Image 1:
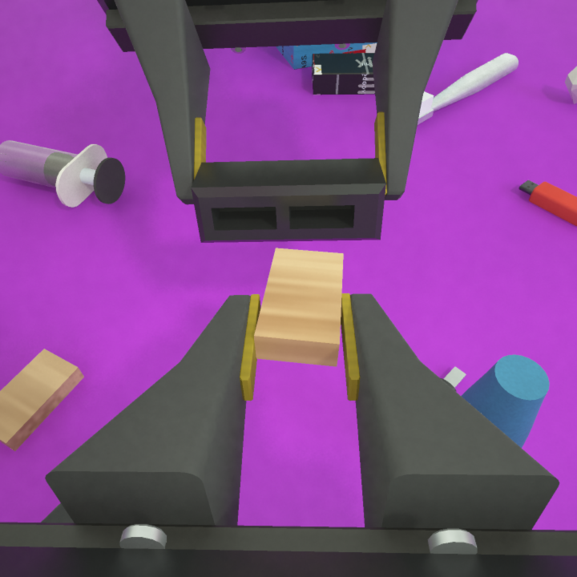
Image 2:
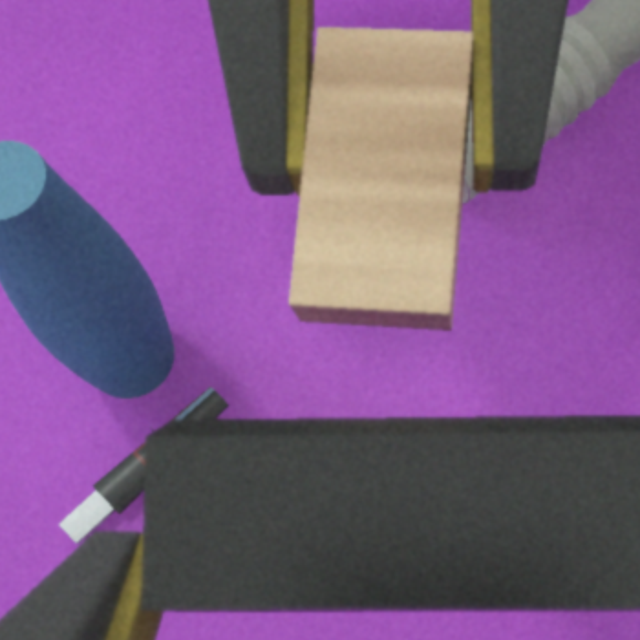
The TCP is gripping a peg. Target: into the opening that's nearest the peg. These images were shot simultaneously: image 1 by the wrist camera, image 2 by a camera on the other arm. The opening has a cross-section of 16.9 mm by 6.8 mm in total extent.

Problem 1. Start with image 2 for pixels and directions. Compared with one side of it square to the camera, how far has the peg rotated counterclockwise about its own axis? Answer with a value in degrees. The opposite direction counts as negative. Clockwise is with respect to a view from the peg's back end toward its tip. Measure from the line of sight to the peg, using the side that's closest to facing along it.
-8
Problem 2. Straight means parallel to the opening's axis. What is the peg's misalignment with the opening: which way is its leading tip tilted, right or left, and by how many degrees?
Left, 5 degrees
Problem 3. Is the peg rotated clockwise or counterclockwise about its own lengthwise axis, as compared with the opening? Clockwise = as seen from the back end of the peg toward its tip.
Clockwise
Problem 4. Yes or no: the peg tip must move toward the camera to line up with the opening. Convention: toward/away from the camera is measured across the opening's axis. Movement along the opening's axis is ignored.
Yes
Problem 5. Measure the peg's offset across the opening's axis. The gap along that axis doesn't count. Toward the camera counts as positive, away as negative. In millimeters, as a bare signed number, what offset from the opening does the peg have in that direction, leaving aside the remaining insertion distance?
-4.6
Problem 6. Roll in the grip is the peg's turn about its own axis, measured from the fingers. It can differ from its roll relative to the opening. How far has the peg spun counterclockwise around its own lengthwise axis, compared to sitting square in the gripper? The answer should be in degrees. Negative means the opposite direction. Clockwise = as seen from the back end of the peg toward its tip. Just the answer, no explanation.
-3
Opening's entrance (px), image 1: [321, 217]
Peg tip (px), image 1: [308, 261]
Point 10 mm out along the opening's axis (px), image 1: [322, 238]
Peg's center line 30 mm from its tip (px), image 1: [296, 349]
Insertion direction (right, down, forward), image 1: [0.03, -0.61, 0.79]
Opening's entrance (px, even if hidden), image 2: [332, 430]
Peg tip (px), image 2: [371, 317]
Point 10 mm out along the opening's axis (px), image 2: [333, 331]
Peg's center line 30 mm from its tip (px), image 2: [397, 49]
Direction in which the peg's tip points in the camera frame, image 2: [-0.09, 0.99, -0.13]
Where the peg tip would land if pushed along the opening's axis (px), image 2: [371, 438]
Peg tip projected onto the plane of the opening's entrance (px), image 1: [308, 233]
